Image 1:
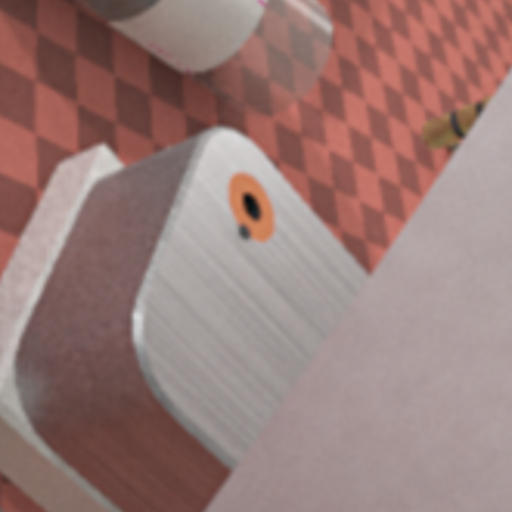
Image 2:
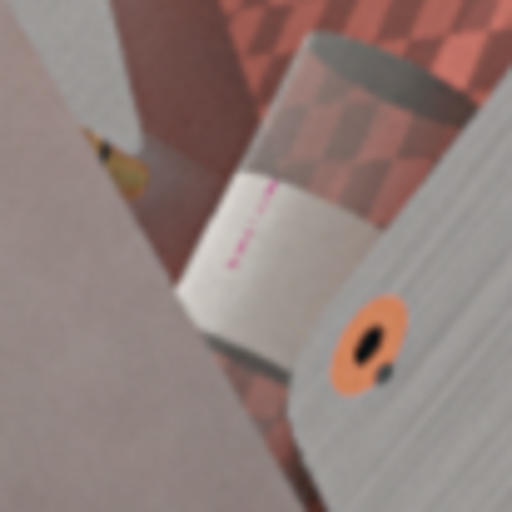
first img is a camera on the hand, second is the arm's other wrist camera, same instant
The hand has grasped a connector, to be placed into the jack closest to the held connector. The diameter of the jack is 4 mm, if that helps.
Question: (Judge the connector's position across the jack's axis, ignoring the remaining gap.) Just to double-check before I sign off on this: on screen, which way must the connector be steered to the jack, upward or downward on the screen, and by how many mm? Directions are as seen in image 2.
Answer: Downward, 1.7 mm
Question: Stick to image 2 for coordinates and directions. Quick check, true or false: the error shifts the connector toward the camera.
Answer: False
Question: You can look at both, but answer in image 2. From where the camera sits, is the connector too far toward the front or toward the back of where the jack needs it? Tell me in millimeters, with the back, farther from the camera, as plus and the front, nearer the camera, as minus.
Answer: +1.0 mm
